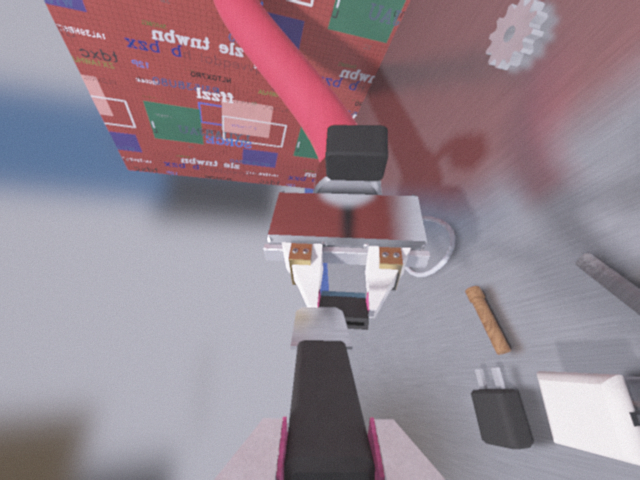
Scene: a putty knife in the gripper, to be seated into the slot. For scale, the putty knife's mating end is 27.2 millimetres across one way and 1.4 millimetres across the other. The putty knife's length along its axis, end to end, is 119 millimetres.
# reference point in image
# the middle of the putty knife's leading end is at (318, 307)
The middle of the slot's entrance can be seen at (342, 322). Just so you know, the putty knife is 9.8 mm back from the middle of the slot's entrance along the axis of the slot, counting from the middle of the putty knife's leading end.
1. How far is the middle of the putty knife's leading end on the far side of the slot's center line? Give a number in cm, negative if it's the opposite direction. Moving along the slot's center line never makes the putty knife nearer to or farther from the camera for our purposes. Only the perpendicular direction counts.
-1.32
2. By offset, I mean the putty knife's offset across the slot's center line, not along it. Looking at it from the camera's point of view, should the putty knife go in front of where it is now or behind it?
behind
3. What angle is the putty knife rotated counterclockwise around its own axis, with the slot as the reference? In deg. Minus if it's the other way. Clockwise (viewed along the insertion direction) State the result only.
0
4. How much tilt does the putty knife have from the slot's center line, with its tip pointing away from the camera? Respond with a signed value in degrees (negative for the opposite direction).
7
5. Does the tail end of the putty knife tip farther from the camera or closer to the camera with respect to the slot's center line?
Closer
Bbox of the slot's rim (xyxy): [320, 319, 364, 326]
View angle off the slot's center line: 28°
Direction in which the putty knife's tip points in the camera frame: [-0.02, -0.11, 0.99]
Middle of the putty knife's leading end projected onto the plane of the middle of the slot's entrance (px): (320, 301)
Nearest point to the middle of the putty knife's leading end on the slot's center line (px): (342, 330)
